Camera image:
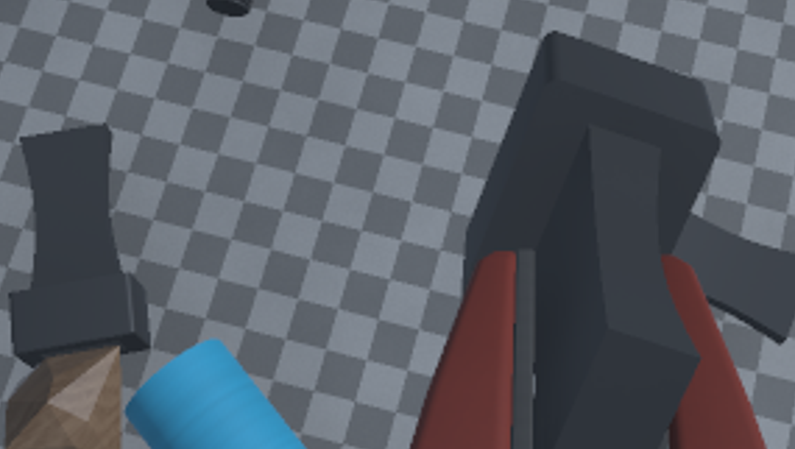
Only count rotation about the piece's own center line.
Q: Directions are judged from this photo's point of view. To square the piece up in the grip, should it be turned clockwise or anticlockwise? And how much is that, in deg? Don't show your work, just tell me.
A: anticlockwise, 19 deg
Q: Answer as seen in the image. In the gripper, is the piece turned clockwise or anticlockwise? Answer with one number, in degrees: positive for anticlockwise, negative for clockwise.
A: -19
